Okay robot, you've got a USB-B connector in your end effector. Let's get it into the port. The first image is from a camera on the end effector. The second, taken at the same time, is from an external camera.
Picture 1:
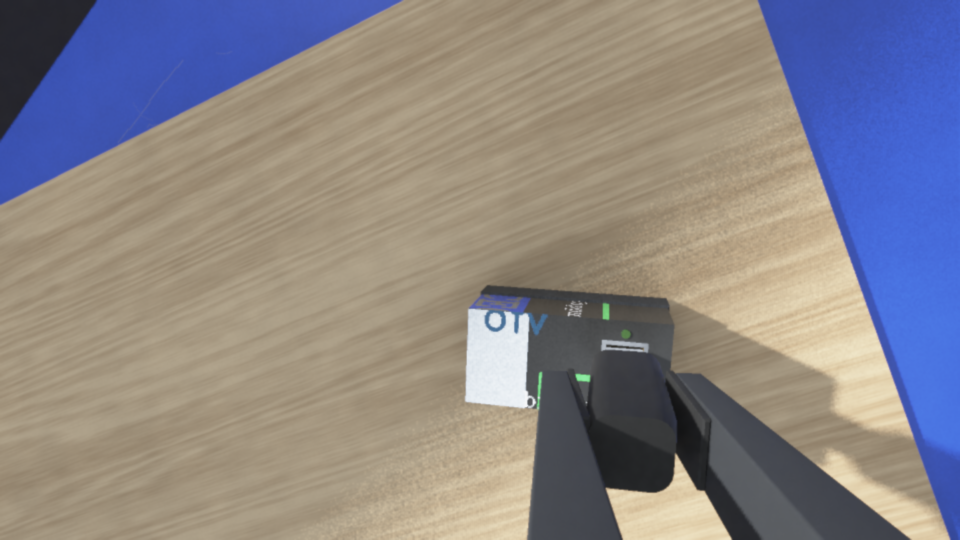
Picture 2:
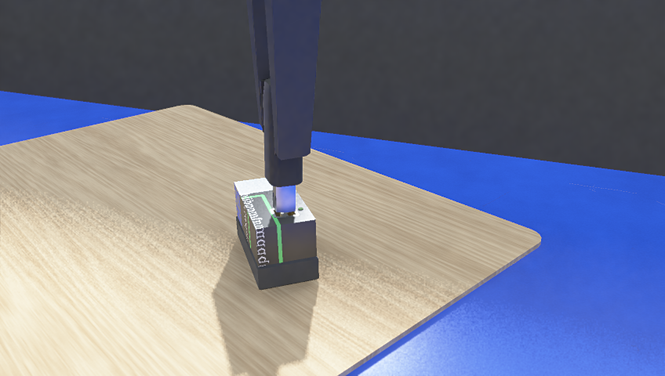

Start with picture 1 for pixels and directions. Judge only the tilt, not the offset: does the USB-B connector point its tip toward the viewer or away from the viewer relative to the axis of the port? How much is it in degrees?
away, 2.5°
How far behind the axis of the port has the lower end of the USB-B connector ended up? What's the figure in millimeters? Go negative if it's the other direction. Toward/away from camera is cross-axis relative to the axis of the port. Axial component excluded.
0.1
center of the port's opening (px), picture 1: (623, 362)
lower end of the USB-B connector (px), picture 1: (623, 364)
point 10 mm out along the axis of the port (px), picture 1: (624, 376)
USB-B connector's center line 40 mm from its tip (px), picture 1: (629, 430)
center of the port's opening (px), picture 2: (284, 211)
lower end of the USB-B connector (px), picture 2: (283, 208)
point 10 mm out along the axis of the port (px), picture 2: (282, 188)
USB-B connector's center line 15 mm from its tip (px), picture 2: (283, 172)
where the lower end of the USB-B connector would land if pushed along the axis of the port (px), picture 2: (283, 211)
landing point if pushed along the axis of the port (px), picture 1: (623, 362)
